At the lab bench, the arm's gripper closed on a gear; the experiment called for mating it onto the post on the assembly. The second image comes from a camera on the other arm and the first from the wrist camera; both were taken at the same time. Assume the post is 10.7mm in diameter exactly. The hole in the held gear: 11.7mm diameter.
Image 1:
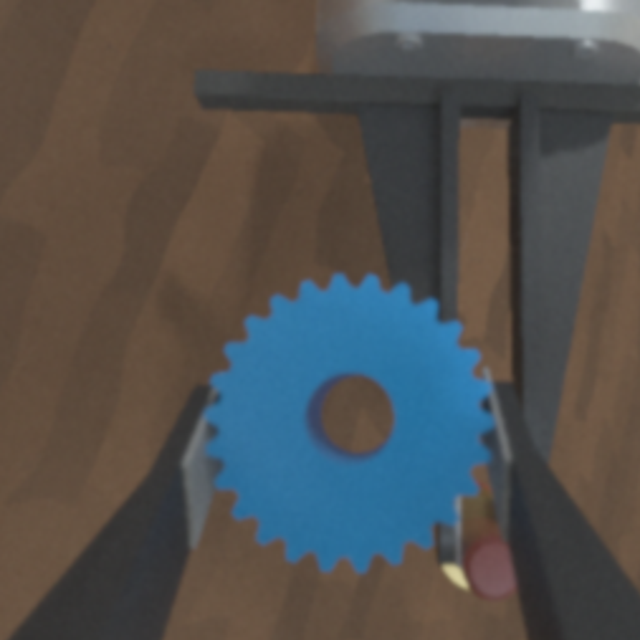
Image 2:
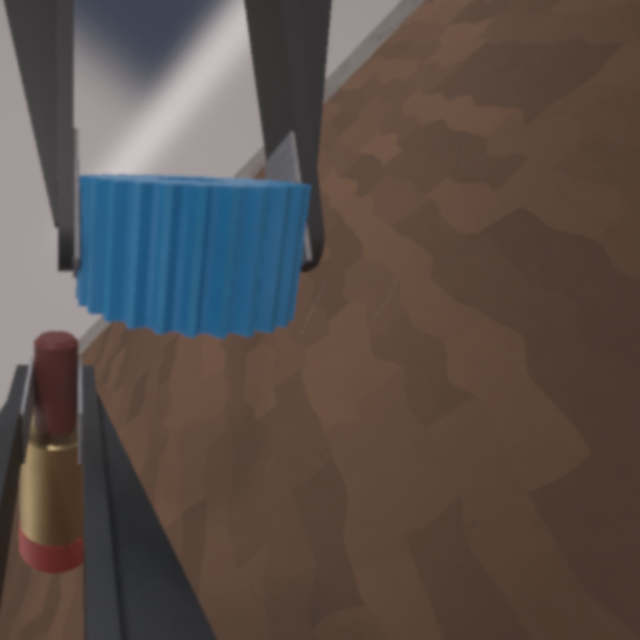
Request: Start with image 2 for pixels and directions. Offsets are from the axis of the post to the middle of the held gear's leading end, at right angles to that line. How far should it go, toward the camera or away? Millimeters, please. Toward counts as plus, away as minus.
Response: -23.9 mm
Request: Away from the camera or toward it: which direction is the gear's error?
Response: Toward the camera.
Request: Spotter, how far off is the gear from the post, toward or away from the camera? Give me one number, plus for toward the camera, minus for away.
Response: +23.9 mm
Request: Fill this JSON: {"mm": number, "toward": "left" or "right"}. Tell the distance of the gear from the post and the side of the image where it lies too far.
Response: {"mm": 25.3, "toward": "right"}
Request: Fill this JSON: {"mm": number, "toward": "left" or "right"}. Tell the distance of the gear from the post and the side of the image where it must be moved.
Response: {"mm": 25.3, "toward": "left"}
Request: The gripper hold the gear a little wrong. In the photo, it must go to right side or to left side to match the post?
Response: Left side
